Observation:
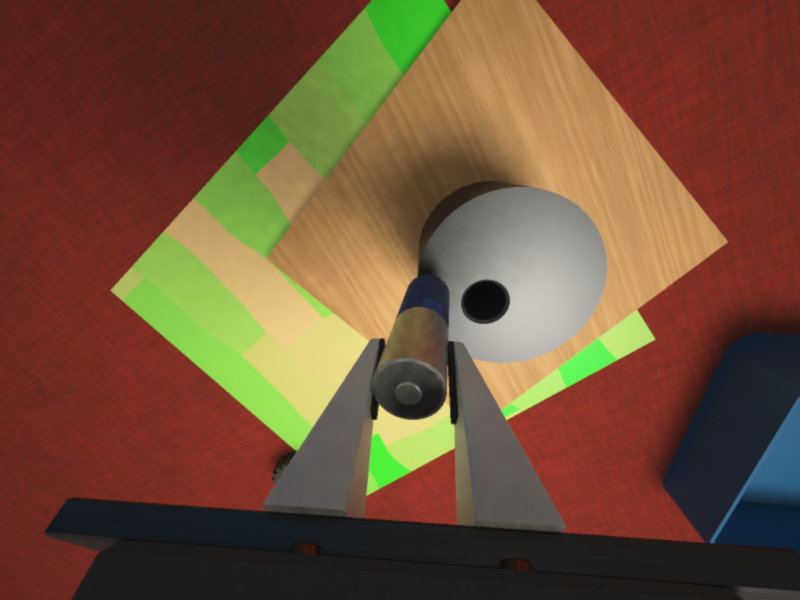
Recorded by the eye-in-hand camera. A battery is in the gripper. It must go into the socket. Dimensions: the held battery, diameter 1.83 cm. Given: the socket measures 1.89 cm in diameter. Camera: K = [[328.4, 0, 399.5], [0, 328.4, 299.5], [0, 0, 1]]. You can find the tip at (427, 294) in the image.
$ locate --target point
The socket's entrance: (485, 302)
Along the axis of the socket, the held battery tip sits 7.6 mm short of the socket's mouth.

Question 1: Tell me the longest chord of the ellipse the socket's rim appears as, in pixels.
43
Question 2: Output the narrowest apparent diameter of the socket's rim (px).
38
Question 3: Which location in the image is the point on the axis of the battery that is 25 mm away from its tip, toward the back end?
(422, 320)
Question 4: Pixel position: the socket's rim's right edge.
(506, 297)
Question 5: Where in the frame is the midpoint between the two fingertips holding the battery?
(416, 344)
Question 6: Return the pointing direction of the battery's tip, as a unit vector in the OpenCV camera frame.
[0.15, -0.37, 0.92]
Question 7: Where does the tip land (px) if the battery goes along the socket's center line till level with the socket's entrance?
(427, 288)
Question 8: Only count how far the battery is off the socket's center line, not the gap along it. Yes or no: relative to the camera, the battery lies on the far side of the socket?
No
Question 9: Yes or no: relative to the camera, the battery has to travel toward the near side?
No
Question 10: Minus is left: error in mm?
-23.0 mm
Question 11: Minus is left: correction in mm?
23.0 mm
